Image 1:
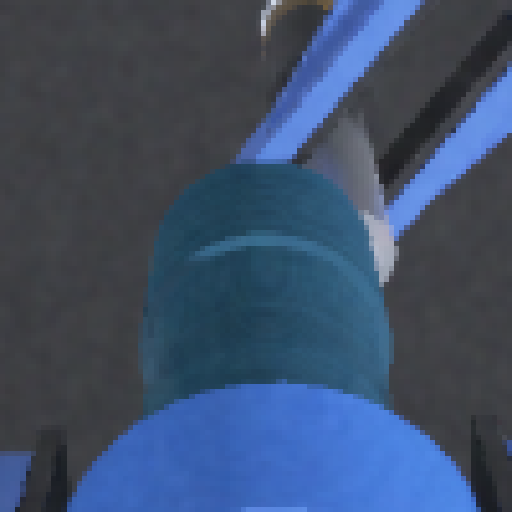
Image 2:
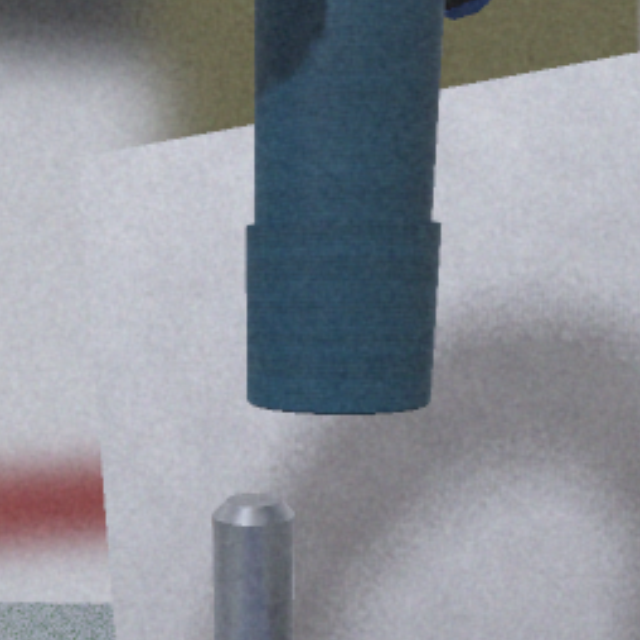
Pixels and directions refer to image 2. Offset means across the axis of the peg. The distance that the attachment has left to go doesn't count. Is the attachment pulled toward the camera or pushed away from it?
pushed
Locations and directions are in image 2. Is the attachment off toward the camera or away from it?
away
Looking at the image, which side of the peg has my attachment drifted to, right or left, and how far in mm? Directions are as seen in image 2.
Right, 9.3 mm
